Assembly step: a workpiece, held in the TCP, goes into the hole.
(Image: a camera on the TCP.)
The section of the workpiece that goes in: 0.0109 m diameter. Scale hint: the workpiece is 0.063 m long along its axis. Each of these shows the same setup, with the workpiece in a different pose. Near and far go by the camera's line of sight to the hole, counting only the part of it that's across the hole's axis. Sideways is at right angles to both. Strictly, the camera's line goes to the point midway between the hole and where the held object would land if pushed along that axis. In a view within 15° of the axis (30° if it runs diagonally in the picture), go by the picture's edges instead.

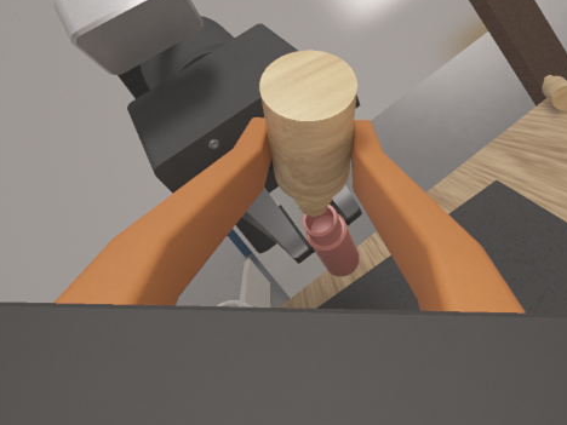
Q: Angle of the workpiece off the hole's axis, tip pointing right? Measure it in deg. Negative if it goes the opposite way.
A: -12

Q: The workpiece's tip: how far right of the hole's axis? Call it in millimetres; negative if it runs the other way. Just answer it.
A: 0.8

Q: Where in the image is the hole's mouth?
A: [319, 218]

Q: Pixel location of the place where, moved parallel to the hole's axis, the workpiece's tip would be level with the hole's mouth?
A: [319, 215]

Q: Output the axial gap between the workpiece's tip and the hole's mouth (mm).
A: 10.0

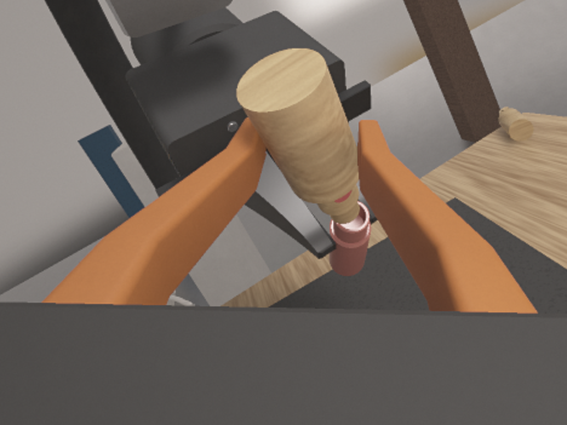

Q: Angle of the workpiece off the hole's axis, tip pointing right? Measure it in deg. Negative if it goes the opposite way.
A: 18

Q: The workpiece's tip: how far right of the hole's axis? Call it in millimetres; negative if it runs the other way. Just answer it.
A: -2.6

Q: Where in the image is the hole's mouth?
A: [351, 215]

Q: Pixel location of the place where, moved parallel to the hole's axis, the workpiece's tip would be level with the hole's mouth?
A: [343, 223]

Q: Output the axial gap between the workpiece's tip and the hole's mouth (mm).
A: 10.1
